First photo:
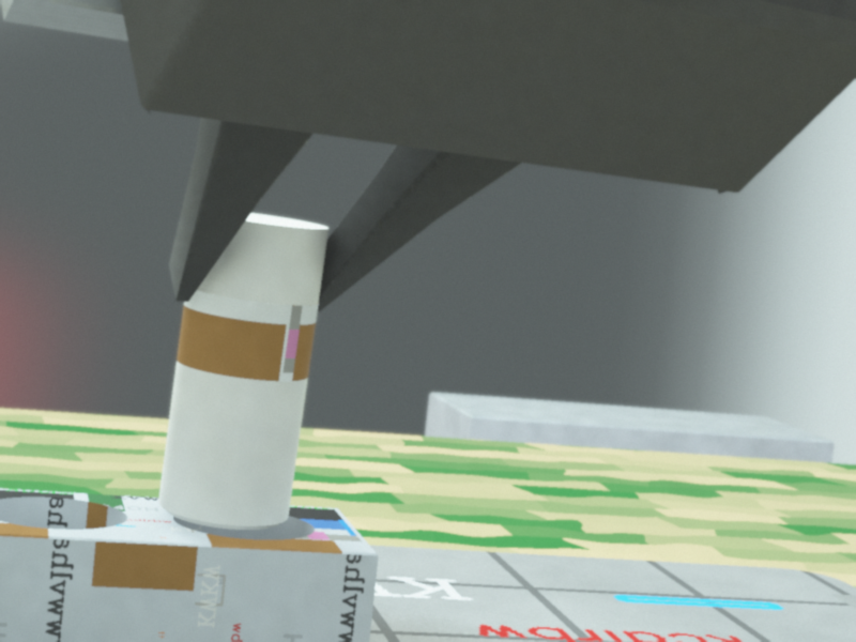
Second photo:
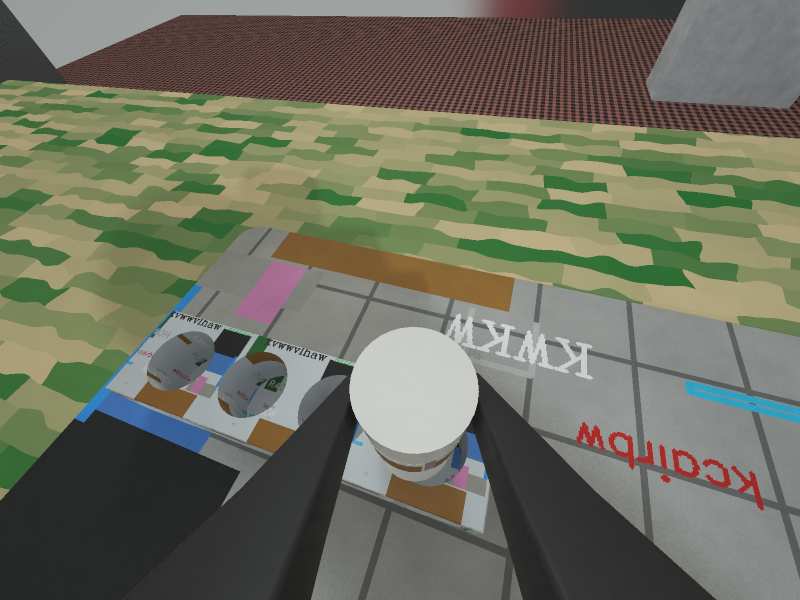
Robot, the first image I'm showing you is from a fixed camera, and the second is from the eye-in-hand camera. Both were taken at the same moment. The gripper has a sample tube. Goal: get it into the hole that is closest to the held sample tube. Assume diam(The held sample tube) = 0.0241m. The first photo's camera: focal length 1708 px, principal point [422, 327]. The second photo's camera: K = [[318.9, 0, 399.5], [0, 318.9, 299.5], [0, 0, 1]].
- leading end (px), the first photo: [222, 513]
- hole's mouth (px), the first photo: [244, 523]
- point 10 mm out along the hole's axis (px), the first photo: [249, 470]
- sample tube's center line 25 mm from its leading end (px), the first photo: [240, 382]
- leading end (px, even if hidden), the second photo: [414, 440]
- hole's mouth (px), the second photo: [428, 440]
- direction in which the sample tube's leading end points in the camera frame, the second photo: [0.04, 0.56, 0.83]
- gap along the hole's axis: 1.9 mm
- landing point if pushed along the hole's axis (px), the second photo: [414, 441]
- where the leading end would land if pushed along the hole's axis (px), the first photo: [221, 523]
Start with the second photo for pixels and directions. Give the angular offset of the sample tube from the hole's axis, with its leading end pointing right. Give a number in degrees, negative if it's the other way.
-1
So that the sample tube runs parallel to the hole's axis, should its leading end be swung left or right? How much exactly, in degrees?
1° right
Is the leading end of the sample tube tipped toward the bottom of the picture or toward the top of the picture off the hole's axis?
up
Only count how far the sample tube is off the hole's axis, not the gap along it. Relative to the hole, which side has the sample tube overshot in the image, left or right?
Left
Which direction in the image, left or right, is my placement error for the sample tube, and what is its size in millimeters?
Left, 4.6 mm
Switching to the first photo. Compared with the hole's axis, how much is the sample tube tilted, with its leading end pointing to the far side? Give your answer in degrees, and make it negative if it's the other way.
+2
